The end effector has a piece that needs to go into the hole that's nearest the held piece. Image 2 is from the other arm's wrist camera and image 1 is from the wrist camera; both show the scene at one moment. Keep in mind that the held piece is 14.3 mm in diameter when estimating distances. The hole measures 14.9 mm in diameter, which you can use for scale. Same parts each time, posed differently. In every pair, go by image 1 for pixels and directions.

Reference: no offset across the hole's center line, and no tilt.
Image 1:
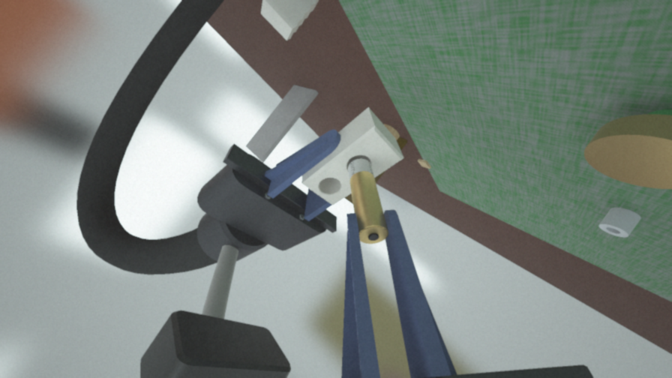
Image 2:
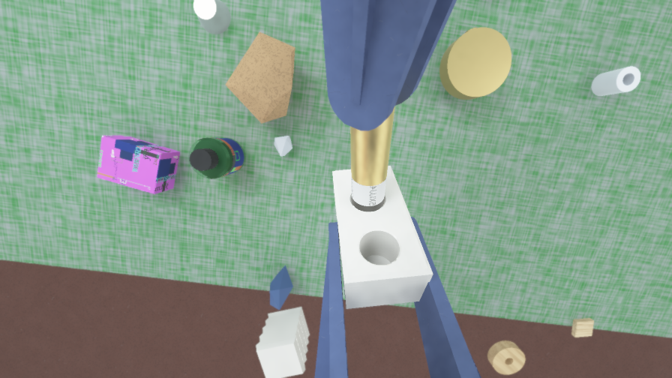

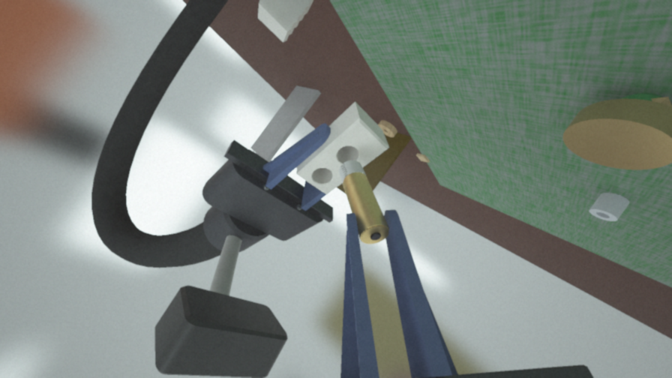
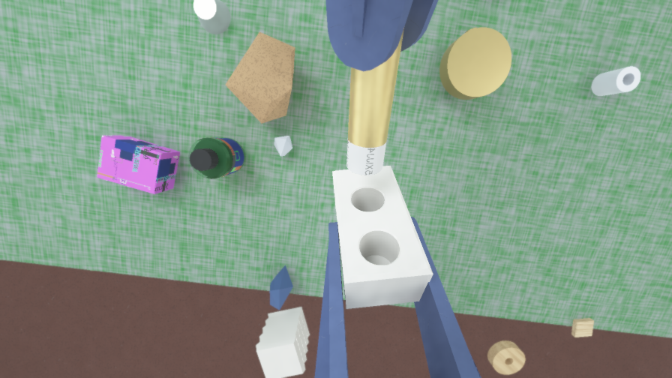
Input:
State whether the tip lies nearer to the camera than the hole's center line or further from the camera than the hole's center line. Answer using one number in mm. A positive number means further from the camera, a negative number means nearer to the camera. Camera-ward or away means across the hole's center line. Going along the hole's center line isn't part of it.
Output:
-2
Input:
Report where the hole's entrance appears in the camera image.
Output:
[347, 155]
